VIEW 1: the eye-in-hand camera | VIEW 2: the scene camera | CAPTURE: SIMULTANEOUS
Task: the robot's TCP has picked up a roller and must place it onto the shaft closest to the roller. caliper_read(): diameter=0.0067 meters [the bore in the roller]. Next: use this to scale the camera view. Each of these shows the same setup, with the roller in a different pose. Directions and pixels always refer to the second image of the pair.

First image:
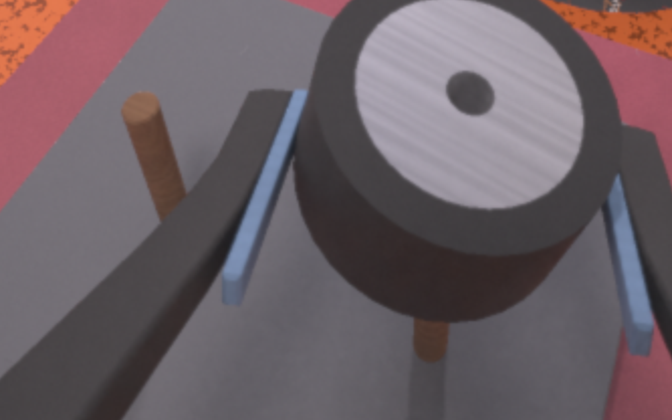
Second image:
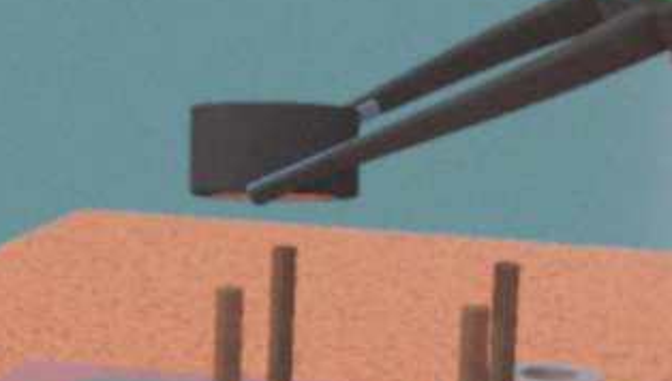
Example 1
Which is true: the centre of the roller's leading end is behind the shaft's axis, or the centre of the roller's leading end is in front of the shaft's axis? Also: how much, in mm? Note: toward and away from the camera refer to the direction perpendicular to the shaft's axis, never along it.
in front, 2 mm
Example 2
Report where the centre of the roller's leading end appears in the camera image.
[274, 196]
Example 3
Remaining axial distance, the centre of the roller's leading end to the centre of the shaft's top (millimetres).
13 mm

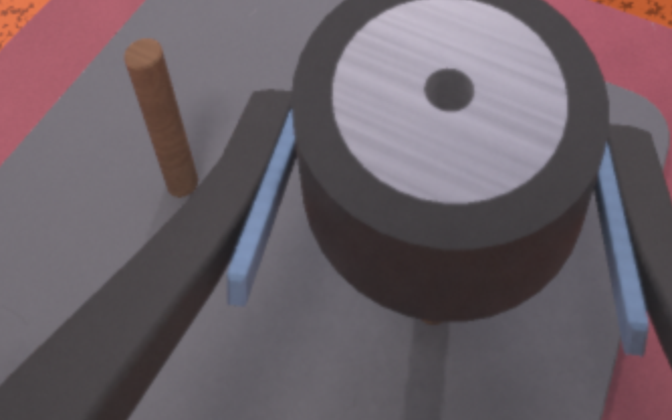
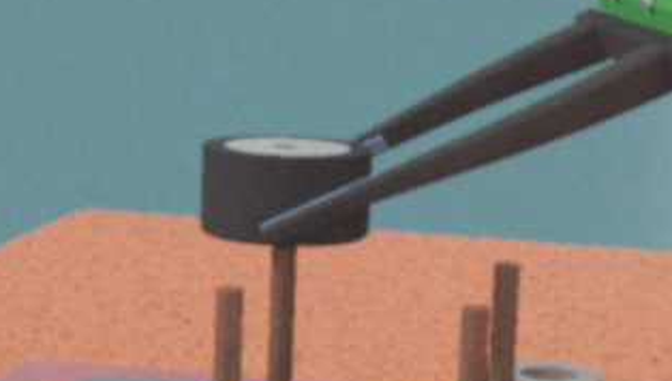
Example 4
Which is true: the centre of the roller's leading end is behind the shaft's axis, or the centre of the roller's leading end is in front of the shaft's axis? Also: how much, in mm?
0 mm
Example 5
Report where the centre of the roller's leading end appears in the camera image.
[284, 233]
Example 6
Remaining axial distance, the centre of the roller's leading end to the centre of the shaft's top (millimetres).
4 mm
